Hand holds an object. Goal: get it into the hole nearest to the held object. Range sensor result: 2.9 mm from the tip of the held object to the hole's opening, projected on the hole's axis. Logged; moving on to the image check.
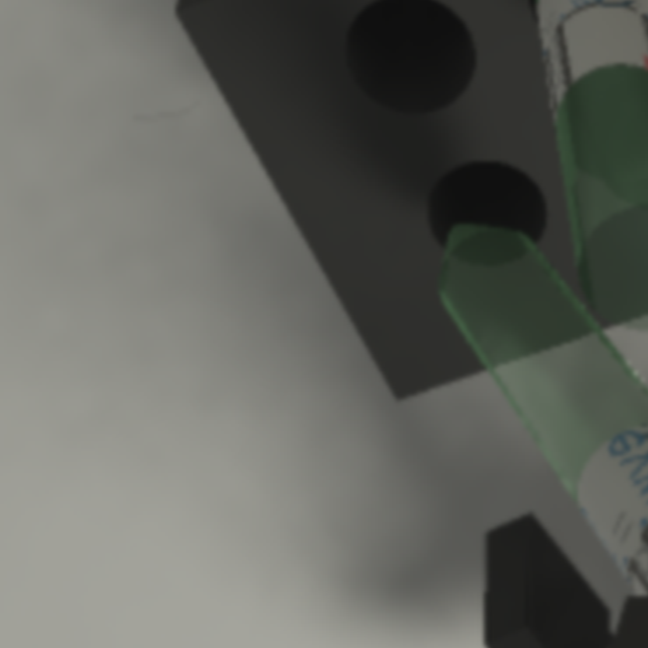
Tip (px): [461, 235]
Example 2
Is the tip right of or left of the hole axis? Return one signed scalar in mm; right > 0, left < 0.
-3.0
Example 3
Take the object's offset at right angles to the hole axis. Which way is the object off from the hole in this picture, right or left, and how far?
Left, 3.0 mm
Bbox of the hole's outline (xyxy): [426, 160, 547, 265]
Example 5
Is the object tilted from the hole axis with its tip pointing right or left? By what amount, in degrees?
17° left
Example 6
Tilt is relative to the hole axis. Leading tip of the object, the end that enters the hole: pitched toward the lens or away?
Away
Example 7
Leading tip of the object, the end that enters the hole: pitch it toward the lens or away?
Toward the lens
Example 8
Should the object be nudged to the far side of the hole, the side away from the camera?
No
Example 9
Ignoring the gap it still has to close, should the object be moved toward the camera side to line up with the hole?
Yes
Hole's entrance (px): [487, 214]
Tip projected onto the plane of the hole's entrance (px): [460, 222]
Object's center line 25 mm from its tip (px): [539, 343]
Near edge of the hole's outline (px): [484, 160]
